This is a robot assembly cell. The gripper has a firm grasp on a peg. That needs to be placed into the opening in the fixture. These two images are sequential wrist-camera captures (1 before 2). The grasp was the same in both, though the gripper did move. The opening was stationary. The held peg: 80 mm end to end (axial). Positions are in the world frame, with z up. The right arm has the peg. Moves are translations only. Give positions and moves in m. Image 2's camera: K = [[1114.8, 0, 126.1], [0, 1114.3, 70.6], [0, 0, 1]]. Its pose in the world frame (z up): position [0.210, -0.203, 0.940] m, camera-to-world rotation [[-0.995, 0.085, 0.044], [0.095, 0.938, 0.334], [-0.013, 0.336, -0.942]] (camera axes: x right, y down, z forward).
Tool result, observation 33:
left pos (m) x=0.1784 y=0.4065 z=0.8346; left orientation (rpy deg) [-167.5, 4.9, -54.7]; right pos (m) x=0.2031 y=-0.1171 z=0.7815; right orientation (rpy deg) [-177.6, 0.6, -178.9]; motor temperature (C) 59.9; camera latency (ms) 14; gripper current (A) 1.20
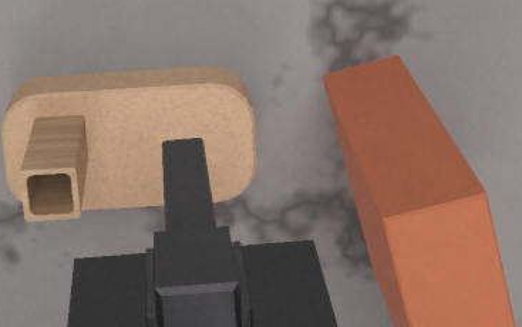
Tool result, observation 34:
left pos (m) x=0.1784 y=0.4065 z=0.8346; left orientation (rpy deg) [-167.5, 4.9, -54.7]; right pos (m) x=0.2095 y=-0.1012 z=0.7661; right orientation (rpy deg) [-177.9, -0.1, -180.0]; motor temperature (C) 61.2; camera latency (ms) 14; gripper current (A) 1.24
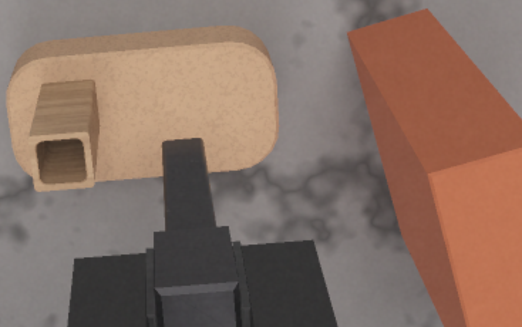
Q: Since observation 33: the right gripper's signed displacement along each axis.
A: x=0.0064 y=0.0159 z=-0.0154
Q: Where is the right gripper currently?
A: x=0.2095 y=-0.1012 z=0.7661
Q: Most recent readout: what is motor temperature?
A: 61.2 C
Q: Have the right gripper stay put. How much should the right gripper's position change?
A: x=0.0000 y=0.0000 z=0.0000
